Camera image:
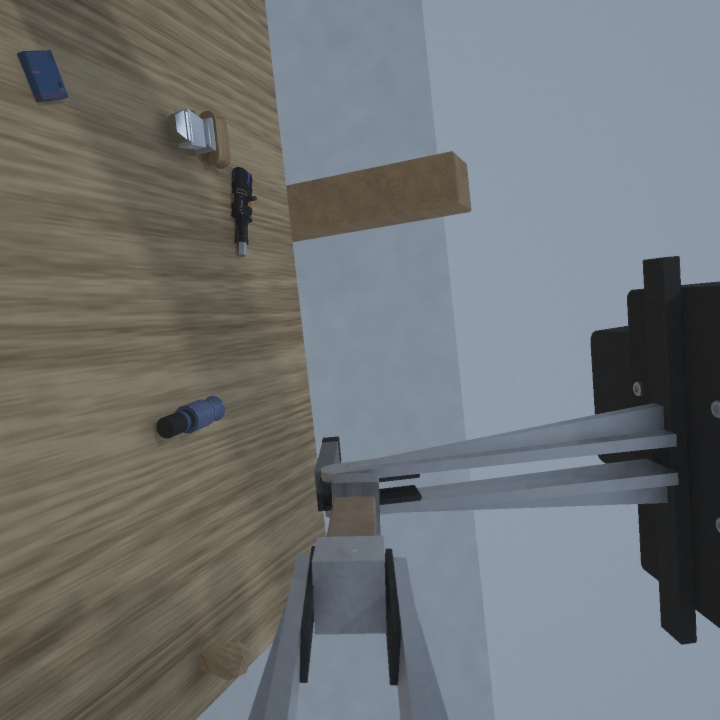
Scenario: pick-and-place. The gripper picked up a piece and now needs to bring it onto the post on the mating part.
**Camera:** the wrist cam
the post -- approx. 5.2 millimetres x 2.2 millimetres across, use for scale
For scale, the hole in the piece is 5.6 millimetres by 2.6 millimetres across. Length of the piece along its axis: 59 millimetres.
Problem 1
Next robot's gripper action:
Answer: Roll the piece 3.5° counterclockwise, as seen from its tail end. Shift the piece 1.01 cm left and 0.23 cm to the far side. Then guide it straight on.
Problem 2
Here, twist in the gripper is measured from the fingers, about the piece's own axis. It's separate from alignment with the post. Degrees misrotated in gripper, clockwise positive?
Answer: -4.0°
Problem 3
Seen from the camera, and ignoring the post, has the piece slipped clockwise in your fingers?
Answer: No
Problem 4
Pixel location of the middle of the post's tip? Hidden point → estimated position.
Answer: (321, 503)
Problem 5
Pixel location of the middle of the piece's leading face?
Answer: (356, 499)
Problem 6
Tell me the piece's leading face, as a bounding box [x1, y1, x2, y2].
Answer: [333, 472, 380, 527]
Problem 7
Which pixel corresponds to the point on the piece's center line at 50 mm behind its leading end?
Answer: (350, 577)
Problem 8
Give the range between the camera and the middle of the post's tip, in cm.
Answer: 19.0 cm
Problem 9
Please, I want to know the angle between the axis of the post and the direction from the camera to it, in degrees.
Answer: 18.4°
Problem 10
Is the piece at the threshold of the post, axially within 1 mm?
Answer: yes
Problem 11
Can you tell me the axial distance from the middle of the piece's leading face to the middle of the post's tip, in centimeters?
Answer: 0.06 cm
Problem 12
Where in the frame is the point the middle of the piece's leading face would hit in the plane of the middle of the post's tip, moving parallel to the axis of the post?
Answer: (356, 499)
